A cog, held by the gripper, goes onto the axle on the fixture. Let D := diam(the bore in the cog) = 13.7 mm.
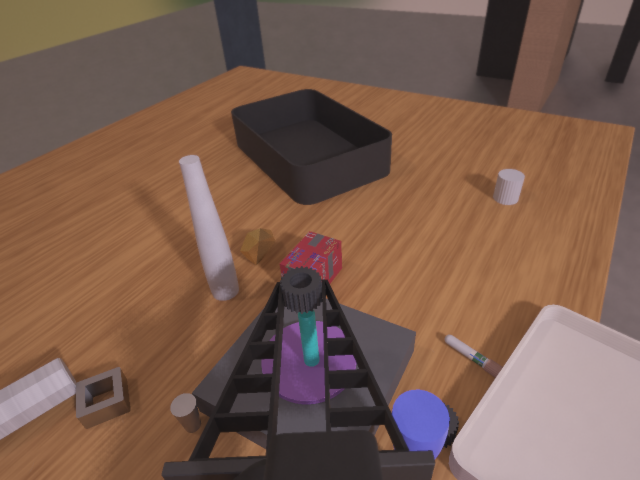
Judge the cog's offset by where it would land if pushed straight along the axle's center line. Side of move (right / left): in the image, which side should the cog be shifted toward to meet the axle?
Right
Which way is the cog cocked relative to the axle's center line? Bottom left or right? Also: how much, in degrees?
0°
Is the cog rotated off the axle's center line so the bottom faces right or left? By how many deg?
0°
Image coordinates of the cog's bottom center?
[302, 298]
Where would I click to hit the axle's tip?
[306, 312]
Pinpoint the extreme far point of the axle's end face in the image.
[305, 307]
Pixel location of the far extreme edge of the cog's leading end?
[301, 285]
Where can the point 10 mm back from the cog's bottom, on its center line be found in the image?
[301, 287]
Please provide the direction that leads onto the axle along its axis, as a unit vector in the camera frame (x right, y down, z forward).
[0.06, 0.78, 0.63]
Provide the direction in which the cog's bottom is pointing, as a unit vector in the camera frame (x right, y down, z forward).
[0.06, 0.78, 0.63]
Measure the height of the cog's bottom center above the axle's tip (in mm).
13.5
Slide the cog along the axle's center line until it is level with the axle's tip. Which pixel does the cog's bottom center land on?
[304, 312]
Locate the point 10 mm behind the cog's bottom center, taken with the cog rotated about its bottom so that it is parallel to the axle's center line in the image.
[301, 287]
